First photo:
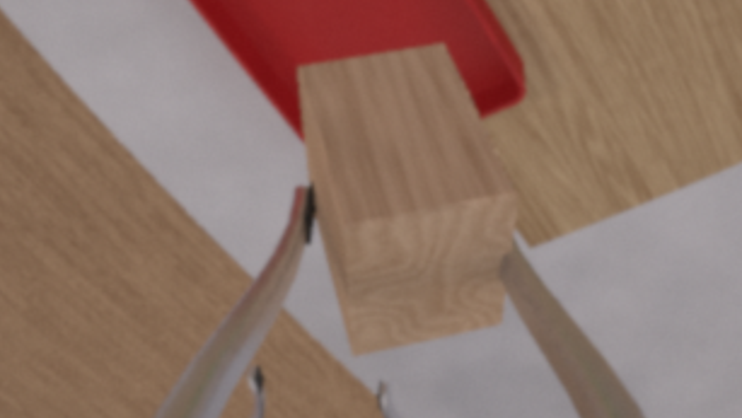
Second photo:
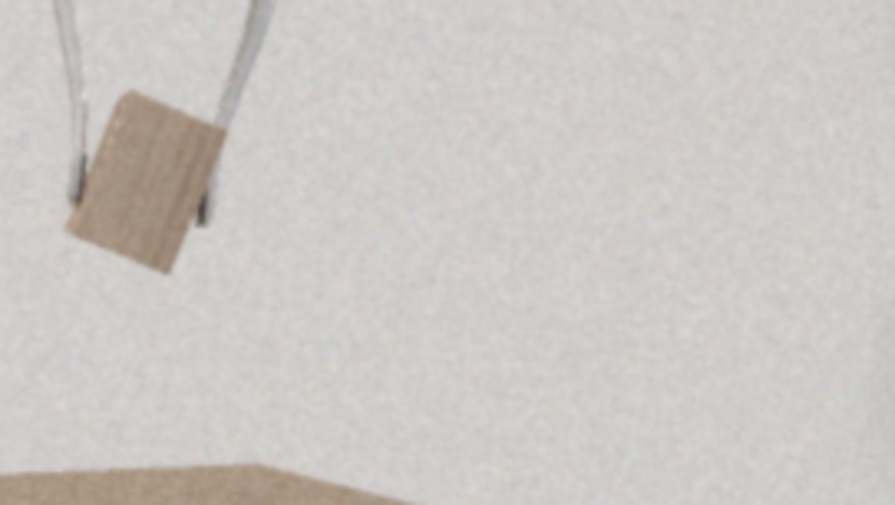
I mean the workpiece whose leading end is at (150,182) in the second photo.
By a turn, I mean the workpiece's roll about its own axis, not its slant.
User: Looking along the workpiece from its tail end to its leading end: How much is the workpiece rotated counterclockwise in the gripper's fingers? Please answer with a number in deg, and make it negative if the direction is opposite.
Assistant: +14
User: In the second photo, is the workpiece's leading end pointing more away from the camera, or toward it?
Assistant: Toward
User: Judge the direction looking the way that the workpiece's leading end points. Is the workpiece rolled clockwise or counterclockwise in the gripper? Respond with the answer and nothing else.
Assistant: Counterclockwise
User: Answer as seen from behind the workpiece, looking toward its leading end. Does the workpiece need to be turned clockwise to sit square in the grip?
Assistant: Yes
